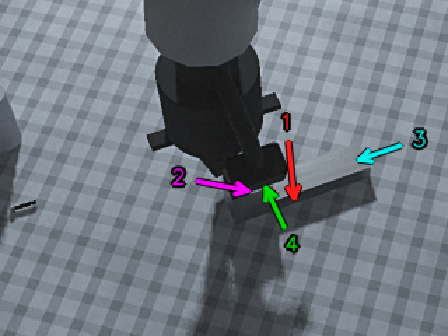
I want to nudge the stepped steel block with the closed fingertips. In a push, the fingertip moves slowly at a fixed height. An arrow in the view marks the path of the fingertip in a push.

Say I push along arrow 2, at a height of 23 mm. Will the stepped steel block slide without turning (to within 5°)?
No
